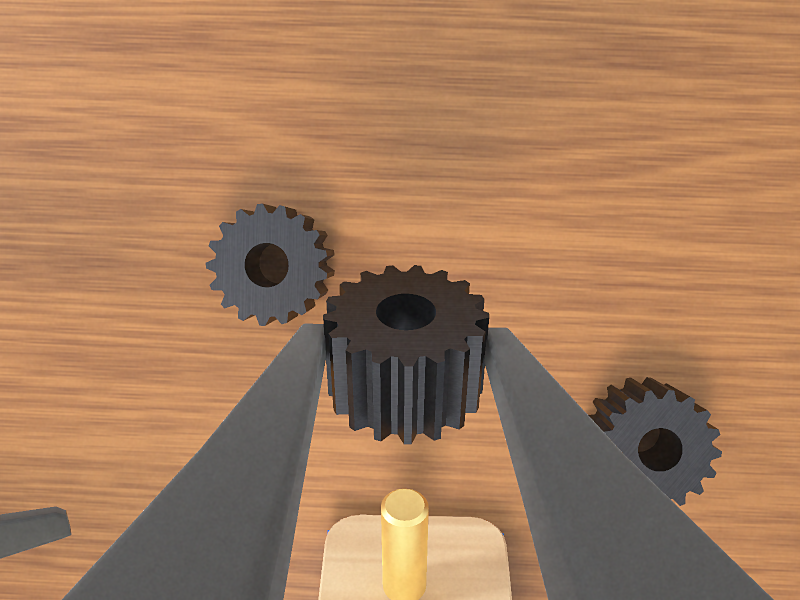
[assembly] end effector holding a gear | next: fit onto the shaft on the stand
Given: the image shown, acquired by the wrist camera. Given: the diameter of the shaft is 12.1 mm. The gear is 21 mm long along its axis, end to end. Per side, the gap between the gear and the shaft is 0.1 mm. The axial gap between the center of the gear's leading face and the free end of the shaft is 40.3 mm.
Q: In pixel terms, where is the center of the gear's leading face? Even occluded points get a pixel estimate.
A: (405, 387)

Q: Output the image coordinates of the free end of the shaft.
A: (404, 504)

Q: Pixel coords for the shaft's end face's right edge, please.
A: (424, 504)

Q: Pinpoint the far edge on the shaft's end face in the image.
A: (404, 489)

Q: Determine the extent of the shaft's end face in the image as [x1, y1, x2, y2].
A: [385, 489, 424, 520]

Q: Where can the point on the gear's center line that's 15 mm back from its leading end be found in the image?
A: (405, 334)

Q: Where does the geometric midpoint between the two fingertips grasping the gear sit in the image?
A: (405, 338)

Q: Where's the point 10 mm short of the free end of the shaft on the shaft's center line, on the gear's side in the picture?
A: (404, 478)

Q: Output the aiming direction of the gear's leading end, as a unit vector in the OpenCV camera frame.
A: [0.00, 0.80, 0.60]

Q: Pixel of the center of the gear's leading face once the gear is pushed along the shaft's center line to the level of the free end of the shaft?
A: (404, 504)

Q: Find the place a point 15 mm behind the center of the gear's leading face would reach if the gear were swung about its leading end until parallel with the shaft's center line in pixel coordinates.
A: (405, 334)
